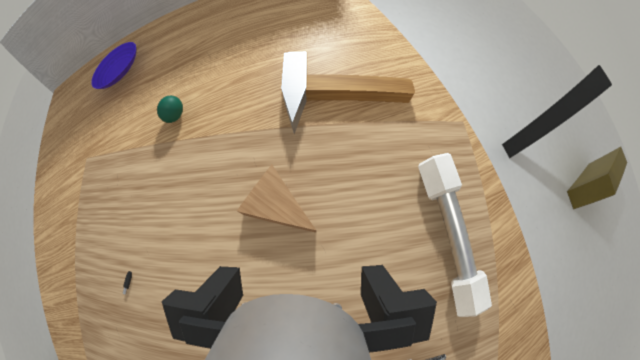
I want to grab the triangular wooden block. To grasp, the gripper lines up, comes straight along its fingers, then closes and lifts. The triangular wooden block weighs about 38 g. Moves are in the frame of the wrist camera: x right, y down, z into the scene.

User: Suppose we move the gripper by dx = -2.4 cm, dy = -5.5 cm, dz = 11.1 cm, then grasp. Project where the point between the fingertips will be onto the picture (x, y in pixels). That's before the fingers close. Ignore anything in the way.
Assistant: (285, 189)

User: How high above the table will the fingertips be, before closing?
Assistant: 1.9 cm

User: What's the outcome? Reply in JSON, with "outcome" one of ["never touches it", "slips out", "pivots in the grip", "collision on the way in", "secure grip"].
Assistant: {"outcome": "collision on the way in"}

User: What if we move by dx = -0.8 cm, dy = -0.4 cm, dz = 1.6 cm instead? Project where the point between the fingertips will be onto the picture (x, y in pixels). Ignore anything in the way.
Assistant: (291, 268)

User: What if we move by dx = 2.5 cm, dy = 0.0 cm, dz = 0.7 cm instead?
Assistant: (338, 278)
